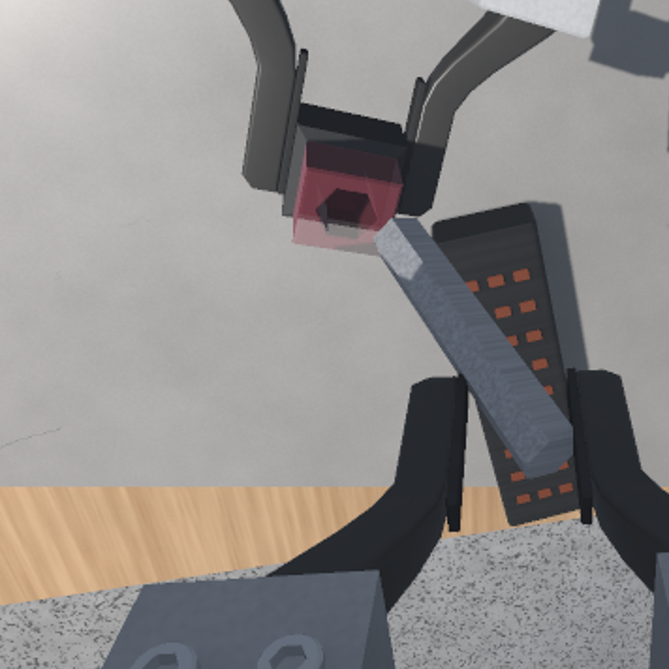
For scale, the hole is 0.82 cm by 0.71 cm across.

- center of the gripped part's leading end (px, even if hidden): (397, 235)
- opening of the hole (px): (348, 215)
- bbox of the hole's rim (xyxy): [319, 190, 376, 239]
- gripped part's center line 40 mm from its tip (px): (540, 440)
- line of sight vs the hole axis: 26°
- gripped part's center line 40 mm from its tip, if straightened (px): (435, 420)
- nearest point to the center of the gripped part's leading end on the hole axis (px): (349, 224)
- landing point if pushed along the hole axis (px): (395, 226)
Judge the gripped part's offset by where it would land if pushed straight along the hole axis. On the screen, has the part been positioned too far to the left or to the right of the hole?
It has been positioned too far to the right.
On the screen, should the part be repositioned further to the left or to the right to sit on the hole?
It should be repositioned further to the left.
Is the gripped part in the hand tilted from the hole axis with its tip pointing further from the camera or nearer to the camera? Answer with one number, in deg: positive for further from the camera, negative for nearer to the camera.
-12
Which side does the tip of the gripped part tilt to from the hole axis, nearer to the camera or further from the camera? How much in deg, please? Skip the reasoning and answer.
nearer, 12°
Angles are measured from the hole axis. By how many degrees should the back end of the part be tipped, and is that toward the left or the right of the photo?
16°, toward the left.
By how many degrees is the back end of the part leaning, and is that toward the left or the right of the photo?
16°, toward the right.
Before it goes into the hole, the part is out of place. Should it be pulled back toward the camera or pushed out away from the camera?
Pulled back
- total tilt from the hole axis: 20°
